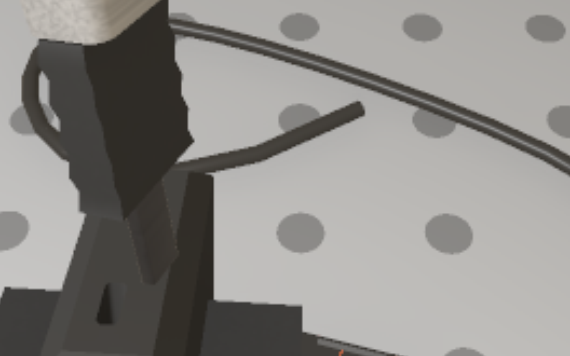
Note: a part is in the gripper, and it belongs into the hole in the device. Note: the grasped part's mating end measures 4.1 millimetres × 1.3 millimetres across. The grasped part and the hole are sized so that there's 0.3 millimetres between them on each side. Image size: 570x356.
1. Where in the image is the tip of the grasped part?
(160, 268)

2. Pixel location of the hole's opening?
(111, 303)

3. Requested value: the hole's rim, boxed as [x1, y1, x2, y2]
[94, 281, 127, 325]

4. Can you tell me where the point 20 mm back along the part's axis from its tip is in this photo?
(110, 49)

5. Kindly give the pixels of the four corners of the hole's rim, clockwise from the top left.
(106, 281), (127, 283), (117, 325), (94, 324)

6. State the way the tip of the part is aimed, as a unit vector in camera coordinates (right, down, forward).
[0.10, 0.83, 0.55]

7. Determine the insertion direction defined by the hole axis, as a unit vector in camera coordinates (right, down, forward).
[-0.05, 0.80, 0.60]

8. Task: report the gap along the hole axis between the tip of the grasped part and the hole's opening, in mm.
3.2 mm

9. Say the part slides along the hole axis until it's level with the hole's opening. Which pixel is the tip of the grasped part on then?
(161, 296)

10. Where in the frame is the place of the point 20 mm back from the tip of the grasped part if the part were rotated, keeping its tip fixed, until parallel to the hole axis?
(150, 57)

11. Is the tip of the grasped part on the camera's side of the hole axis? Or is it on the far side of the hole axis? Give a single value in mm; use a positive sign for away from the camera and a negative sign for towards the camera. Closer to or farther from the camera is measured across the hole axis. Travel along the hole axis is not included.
0.2

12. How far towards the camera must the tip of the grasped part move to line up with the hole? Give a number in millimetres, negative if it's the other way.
0.2

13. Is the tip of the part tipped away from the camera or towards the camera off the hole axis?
towards

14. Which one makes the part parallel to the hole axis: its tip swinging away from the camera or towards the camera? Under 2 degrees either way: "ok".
away

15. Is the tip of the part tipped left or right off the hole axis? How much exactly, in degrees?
right, 8 degrees

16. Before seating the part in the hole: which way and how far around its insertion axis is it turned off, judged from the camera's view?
clockwise 21°

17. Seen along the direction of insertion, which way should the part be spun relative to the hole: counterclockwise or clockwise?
It should be spun counterclockwise.
